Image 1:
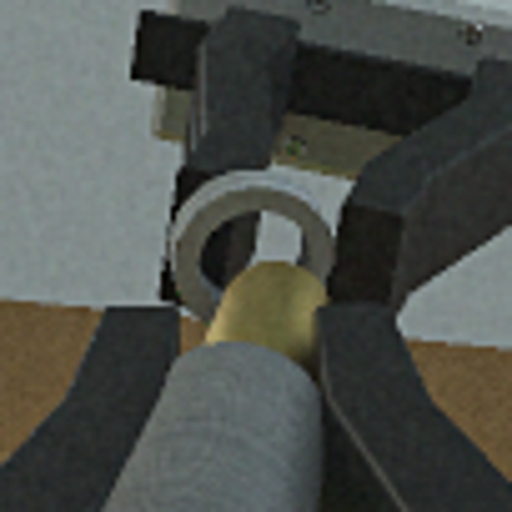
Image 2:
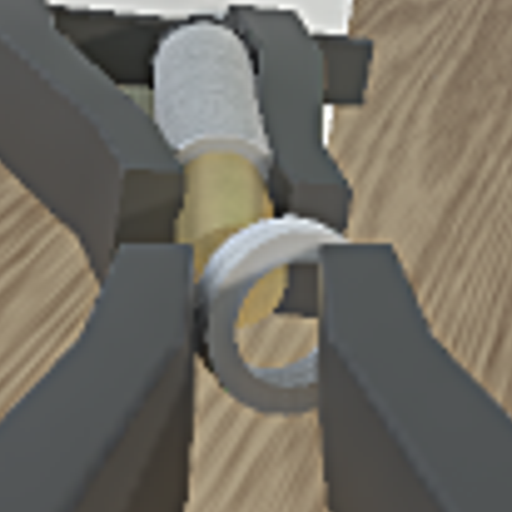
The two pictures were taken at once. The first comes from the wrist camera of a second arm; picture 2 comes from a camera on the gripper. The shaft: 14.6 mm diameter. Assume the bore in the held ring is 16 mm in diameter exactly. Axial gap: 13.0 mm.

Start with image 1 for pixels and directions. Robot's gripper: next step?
Tilt the held ring's tail end 18 degrees right, pivoting on its leading end. Shift the held ring 5.2 mm right. Then push it straight on.
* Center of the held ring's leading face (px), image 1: (254, 262)
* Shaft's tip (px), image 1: (276, 312)
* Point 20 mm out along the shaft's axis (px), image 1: (294, 260)
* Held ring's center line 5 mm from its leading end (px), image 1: (249, 247)
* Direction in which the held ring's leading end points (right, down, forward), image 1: [0.17, 0.33, -0.93]
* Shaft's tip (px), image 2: (231, 277)
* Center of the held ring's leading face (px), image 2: (277, 307)
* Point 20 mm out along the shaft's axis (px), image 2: (240, 341)
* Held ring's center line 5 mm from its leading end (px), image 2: (293, 320)
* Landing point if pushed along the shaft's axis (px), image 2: (269, 268)
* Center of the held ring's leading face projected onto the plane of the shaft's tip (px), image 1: (240, 296)
